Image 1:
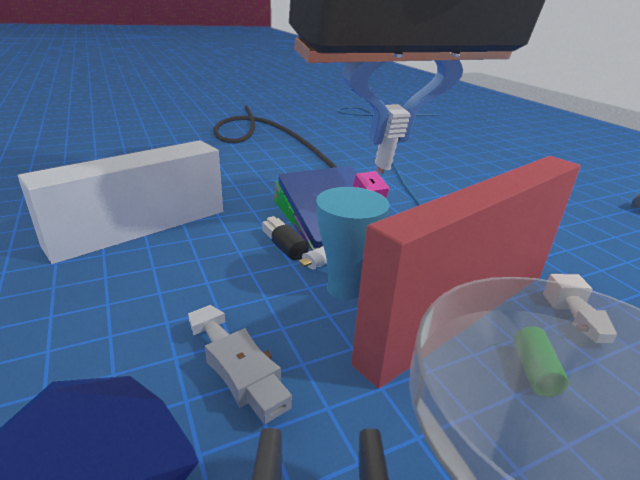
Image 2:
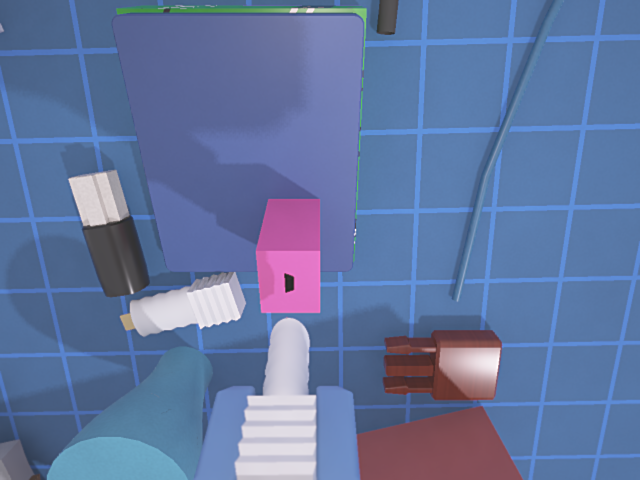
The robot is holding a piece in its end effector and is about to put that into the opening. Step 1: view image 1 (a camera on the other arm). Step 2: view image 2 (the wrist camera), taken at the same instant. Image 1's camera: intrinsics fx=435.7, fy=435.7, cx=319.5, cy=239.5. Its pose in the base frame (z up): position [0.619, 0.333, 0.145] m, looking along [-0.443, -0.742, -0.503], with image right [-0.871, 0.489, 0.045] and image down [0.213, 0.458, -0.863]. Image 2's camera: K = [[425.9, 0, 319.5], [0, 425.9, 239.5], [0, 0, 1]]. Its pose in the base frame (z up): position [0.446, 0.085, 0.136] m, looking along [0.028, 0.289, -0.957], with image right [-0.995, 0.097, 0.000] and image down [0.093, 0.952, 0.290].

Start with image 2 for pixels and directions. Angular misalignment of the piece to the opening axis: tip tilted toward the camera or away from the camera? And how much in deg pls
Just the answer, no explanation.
4.1° away
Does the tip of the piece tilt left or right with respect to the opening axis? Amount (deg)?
0.1° left
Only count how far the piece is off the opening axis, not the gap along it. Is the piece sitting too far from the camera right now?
Yes
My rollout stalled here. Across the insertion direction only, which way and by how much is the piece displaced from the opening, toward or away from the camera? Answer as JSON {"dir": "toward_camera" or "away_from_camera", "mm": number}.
{"dir": "away_from_camera", "mm": 4.9}
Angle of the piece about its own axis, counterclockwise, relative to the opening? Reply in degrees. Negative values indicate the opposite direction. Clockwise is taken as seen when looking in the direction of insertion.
0.0
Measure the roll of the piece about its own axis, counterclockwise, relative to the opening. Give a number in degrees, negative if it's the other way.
0.0
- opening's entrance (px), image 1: [372, 181]
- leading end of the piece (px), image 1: [381, 172]
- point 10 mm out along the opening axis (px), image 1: [375, 168]
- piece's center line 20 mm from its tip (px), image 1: [388, 142]
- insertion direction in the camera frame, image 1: [-0.14, 0.72, 0.68]
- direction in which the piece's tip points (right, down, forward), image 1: [-0.12, 0.77, 0.63]
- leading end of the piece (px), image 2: [291, 327]
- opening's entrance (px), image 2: [289, 283]
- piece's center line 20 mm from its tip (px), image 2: [285, 393]
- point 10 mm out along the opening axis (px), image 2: [286, 309]
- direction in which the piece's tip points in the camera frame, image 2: [-0.01, -0.45, 0.89]
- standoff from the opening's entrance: 10.3 mm
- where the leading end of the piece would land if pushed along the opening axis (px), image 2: [293, 299]
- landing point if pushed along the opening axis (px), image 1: [377, 185]
